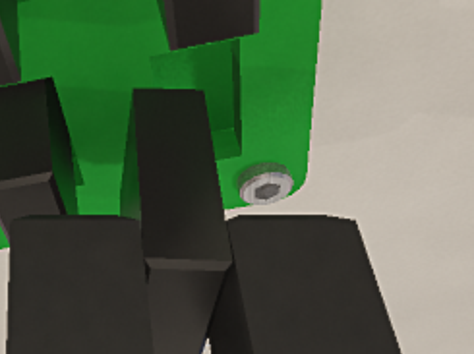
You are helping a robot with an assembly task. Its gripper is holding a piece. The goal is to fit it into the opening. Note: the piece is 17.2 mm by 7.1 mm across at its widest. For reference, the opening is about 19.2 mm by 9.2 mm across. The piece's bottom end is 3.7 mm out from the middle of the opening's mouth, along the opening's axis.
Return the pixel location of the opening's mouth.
(199, 110)

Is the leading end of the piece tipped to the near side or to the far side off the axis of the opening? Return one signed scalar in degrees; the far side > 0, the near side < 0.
5

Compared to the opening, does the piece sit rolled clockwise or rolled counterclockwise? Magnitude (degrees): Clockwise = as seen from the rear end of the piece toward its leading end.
13° clockwise

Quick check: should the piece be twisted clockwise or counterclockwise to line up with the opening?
counterclockwise

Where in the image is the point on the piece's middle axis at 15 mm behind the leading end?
(168, 257)

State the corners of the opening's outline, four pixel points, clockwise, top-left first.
(149, 56), (239, 38), (242, 155), (166, 169)

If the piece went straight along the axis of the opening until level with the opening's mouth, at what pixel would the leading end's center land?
(152, 119)

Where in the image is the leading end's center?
(157, 144)

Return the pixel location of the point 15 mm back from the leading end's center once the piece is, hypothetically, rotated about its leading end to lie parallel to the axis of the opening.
(183, 261)

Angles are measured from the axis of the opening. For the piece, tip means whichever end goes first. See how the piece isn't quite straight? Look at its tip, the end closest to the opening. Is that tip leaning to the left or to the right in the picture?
Right

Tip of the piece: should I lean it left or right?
Left.
